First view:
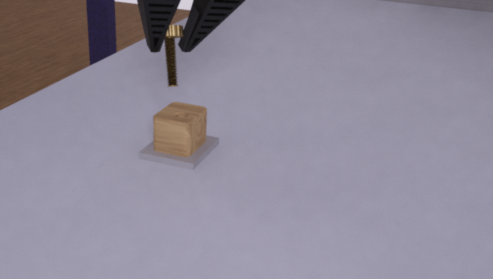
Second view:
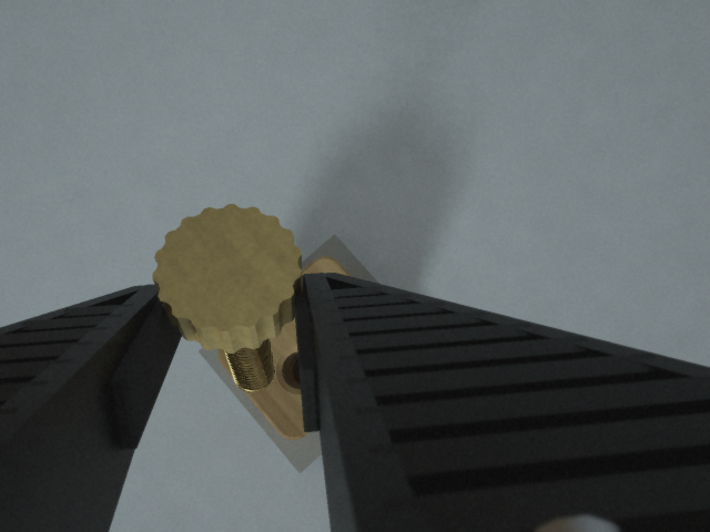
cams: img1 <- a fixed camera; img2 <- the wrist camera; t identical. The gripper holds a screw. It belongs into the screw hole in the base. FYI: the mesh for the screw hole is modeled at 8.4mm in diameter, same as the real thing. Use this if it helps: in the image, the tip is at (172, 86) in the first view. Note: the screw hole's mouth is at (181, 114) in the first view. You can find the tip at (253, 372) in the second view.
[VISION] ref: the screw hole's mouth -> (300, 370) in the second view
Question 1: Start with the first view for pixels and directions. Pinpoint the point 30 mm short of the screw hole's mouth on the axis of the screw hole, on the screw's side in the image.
(181, 73)
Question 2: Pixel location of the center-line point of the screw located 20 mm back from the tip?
(170, 56)
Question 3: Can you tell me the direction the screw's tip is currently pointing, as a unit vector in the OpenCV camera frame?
[0.06, 1.00, 0.08]
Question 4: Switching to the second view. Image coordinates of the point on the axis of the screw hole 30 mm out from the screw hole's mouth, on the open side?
(283, 369)
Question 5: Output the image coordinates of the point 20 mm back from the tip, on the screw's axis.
(243, 328)
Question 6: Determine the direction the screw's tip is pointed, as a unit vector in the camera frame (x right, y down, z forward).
[-0.06, 0.50, 0.86]
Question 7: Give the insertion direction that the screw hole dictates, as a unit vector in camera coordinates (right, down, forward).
[0.01, 0.17, 0.98]
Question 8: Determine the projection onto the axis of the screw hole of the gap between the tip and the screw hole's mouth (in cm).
2.2 cm
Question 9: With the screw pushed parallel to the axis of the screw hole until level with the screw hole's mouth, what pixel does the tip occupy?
(270, 372)
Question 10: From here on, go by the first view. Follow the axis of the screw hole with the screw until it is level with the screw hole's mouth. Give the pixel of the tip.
(172, 116)
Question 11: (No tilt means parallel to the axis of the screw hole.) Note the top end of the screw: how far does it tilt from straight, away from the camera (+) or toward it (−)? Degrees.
20°
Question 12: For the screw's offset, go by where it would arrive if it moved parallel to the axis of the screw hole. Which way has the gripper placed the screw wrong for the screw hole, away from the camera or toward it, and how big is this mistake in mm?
Toward the camera, 3 mm.
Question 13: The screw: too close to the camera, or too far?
Too close
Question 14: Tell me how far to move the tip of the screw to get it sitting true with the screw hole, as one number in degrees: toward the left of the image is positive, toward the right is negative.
4°
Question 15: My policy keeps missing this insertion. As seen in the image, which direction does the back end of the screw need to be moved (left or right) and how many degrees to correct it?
Right, 4 degrees
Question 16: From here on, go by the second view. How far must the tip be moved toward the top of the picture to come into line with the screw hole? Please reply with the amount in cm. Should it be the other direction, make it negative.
+0.1
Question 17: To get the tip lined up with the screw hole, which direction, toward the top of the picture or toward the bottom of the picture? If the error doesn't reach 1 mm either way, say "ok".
ok
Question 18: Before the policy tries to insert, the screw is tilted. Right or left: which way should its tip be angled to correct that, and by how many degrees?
Right, 4 degrees
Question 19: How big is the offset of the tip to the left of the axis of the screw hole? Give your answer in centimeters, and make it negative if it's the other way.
+0.6
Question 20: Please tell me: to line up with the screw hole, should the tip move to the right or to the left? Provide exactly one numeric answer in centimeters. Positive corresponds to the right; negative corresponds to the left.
+0.6
